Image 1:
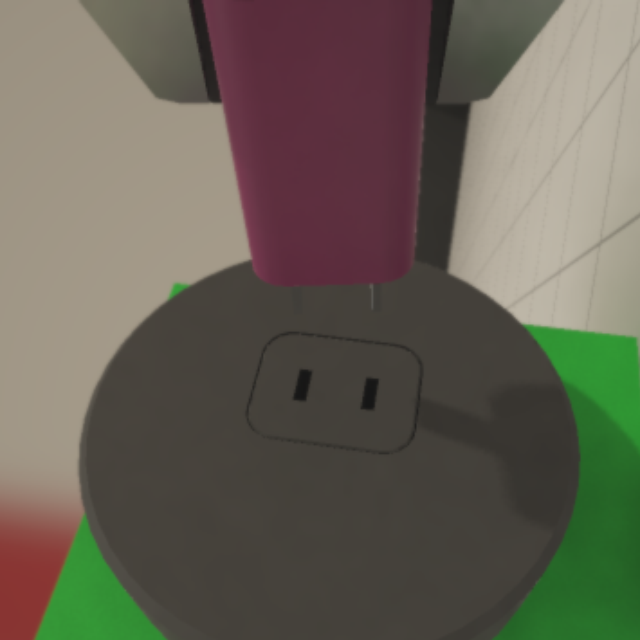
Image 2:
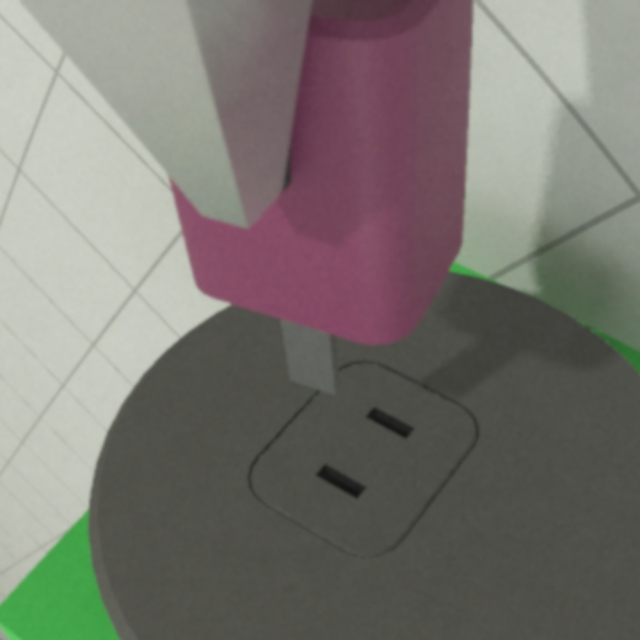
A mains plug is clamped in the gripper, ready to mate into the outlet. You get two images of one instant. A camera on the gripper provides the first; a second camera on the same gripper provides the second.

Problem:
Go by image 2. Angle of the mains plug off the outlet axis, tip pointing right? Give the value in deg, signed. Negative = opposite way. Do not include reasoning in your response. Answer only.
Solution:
3
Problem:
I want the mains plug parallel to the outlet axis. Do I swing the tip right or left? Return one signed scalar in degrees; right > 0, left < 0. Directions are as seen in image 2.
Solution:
-3
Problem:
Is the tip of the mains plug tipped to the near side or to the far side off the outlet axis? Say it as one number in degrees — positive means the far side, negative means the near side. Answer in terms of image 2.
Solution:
1
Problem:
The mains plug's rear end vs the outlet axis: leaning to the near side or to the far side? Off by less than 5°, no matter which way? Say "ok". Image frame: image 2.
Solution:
ok
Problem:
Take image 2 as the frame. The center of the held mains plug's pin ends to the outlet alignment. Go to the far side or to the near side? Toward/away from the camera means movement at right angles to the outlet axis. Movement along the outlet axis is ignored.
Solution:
near side
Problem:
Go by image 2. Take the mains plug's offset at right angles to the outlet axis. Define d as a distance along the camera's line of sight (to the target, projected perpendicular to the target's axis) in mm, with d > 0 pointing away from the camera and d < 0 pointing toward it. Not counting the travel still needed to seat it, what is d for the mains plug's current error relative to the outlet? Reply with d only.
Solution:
2
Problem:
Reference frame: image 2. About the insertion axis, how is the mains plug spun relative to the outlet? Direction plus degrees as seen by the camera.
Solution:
CCW 9°
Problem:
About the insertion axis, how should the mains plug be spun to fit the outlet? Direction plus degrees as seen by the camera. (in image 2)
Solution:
CW 9°
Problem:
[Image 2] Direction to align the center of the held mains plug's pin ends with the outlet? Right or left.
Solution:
right
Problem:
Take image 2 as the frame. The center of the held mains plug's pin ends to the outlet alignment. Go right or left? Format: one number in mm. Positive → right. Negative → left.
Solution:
4
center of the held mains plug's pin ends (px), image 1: (337,300)
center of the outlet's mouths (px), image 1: (336,389)
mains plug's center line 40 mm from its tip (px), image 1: (324,58)
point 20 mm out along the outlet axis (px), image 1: (335,317)
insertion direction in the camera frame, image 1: [0.01, 0.53, 0.85]
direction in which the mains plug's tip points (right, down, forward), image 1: [0.05, 0.55, 0.83]
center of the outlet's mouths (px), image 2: (365,451)
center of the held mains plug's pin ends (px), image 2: (337,350)
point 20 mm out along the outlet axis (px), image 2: (367,358)
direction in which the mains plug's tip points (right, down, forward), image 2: [0.06, 0.50, 0.87]
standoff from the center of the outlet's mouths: 19 mm
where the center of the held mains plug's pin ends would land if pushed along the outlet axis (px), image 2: (339,439)
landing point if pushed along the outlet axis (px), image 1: (338,370)
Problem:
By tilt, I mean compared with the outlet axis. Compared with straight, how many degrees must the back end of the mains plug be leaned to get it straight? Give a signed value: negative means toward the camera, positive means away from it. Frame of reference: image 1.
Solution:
-2°
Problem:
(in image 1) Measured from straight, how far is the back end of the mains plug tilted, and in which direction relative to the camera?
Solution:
2°, away from the camera
